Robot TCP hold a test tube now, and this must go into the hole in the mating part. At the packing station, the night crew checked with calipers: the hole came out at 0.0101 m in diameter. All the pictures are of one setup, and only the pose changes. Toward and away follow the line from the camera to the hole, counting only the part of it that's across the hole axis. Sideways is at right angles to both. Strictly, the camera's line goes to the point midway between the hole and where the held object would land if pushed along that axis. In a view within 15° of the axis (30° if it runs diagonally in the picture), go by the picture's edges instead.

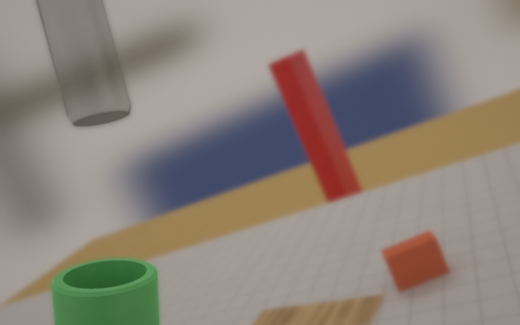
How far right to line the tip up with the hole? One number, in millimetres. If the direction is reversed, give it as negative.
-1
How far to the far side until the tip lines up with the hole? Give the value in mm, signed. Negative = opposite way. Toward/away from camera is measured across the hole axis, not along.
-5
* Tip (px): (102, 119)
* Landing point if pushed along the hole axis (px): (110, 259)

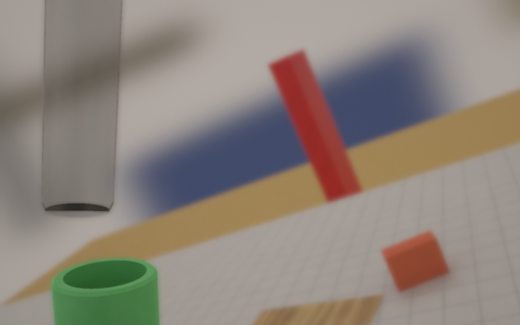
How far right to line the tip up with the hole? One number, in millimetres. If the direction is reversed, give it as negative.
3
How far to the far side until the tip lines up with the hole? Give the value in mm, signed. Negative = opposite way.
1
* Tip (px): (78, 210)
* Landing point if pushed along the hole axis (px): (83, 278)

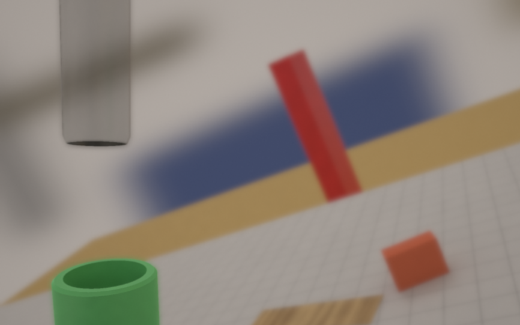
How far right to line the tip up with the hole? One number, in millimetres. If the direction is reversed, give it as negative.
0
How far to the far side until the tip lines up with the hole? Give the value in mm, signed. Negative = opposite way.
-3
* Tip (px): (97, 143)
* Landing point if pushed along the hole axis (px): (105, 266)

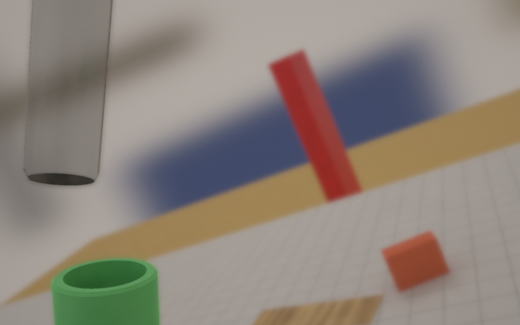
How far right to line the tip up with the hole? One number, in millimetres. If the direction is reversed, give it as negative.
4
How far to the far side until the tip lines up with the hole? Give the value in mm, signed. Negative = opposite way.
2
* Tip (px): (61, 179)
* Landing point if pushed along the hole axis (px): (69, 283)

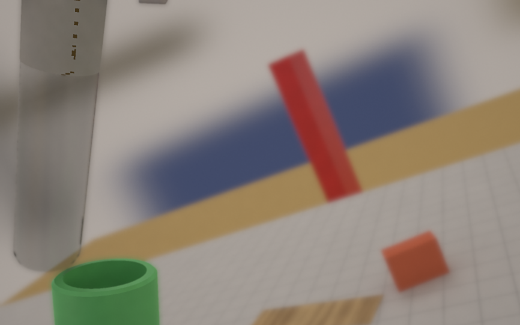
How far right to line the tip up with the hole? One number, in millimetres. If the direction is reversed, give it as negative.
7
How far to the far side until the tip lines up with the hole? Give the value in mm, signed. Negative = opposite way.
-6
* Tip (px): (47, 255)
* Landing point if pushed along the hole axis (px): (48, 265)

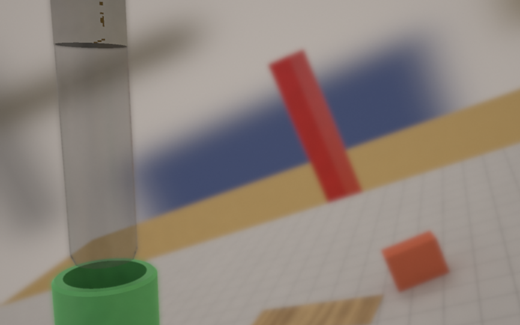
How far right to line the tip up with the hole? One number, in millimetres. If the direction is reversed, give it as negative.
0
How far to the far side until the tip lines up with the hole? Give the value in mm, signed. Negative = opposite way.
0
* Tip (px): (104, 258)
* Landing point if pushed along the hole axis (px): (105, 273)
